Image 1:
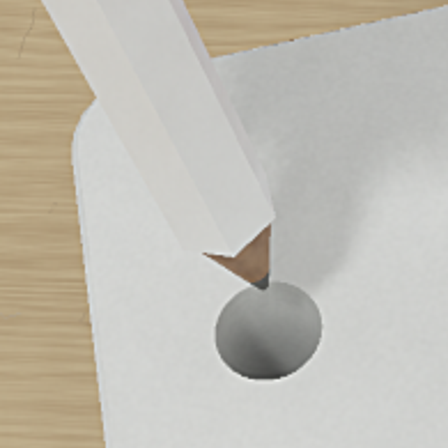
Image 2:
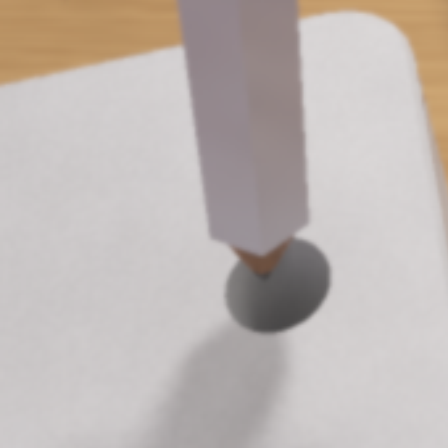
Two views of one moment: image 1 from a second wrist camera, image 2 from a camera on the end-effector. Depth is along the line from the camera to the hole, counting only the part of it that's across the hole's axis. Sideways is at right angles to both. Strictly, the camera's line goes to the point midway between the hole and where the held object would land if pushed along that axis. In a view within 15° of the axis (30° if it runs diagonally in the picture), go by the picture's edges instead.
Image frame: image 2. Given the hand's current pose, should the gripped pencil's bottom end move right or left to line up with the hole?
Right
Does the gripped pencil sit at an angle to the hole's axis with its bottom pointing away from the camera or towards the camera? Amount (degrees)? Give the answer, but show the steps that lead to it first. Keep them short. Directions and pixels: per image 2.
If it were straight, the gripped pencil would be seen about 34° from end-on
It's seen about 29° from end-on
Its top leans 34 - 29 = 5° towards the camera, so its bottom points away from the camera
=> Away, 5 degrees
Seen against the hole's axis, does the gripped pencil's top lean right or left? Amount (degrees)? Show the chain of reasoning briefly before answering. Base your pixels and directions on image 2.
Bottom at [264, 275]
30 mm back along its center line: [248, 108]
If it were straight, that would be at [190, 101]
The difference has a component of 50.9 px right
At about 11.83 px/mm, that's 50.9 / 11.83 = 4.3 mm
Its top leans asin(4.3 / 30) = 8° that way, so its bottom points left
=> Right, 8 degrees
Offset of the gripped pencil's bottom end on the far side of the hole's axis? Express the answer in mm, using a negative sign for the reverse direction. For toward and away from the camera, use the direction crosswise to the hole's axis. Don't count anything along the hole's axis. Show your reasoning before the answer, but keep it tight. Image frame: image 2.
Image 2: bottom at [264, 275], hole at [278, 284]
Image 1: bottom at [263, 285], hole at [268, 329]
Let g be the gap along the axis, d the offset away from image 2's camera, and s the offset to the right in image 2
s ≈ -0.9 mm
In image 2 it looks 1.4 mm out along the axis: 0.55 g + 0.84 d = 1.4
In image 1 it looks 4.3 mm out along the axis: 0.5 g - 0.84 d - 0.22 s = 4.3
Solving: g = 5.2 mm, d = -1.8 mm
=> -1.8
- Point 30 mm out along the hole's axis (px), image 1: [233, 160]
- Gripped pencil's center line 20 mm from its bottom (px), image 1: [204, 171]
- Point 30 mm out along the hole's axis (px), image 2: [208, 117]
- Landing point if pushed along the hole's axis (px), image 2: [275, 301]
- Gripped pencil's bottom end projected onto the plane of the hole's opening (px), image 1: [269, 312]
